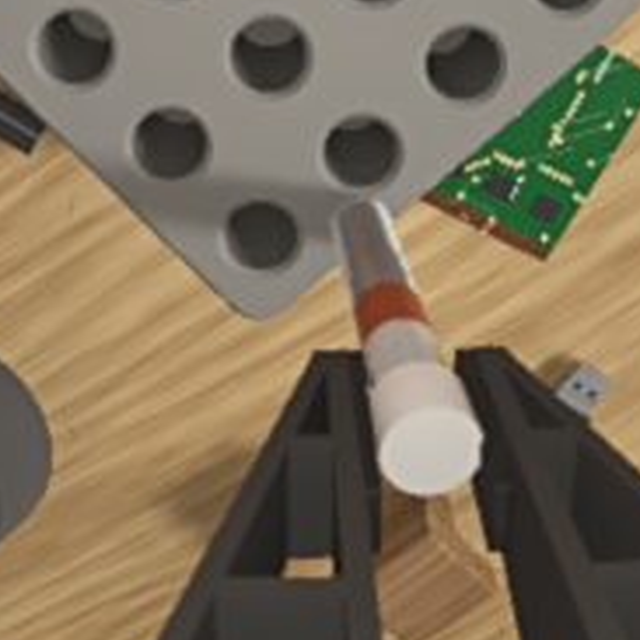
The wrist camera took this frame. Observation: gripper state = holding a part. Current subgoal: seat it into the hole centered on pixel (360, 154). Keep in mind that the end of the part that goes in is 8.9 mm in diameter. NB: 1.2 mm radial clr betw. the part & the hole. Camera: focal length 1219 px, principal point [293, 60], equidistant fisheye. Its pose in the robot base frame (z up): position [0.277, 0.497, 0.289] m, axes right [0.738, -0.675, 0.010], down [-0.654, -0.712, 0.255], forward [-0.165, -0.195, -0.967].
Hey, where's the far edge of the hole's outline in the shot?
[366, 189]

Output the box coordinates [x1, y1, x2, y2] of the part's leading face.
[332, 196, 385, 245]

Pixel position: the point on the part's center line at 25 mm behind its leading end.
[380, 289]

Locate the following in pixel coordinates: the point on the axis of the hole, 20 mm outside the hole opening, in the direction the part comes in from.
[369, 203]

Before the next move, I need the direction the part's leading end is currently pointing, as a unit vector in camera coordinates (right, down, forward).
[-0.06, -0.23, 0.97]

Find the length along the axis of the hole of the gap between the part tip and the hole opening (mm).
1.2

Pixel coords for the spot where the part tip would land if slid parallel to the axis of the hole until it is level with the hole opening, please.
[358, 218]

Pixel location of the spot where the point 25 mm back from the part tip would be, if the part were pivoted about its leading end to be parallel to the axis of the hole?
[370, 292]

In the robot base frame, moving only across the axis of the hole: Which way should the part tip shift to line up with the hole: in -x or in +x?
+x

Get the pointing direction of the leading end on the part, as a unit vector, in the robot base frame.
[-0.05, 0.02, -1.00]

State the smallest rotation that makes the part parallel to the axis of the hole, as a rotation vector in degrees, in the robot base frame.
[-1, -3, 0]

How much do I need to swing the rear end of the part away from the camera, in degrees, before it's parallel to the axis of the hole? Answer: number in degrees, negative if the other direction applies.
+1

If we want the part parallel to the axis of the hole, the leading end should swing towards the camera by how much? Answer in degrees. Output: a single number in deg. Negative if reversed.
+1

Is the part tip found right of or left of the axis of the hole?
Left

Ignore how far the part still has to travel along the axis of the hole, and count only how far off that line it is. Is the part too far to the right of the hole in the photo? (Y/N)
N

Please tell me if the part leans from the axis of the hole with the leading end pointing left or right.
Left

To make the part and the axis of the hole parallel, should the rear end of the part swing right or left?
Left

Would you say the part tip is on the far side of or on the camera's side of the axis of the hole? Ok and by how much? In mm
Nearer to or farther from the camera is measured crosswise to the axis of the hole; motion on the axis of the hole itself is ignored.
10.1 mm to the far side

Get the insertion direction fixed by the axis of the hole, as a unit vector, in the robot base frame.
[0.00, 0.00, -1.00]
